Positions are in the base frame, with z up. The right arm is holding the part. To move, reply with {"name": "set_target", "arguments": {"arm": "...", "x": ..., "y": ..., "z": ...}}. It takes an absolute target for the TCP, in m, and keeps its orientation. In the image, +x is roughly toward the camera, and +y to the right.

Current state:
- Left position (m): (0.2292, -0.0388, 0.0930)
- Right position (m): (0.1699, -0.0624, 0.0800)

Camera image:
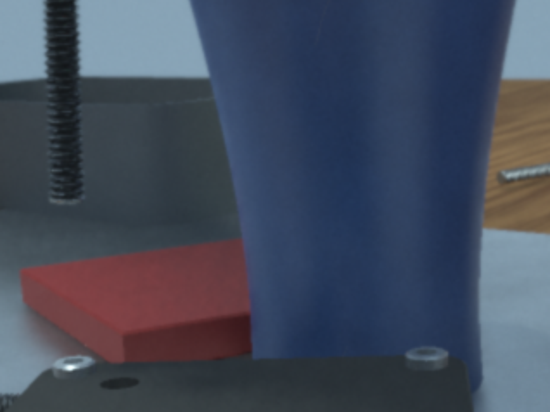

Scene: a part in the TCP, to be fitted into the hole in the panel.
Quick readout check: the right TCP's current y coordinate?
-0.0624
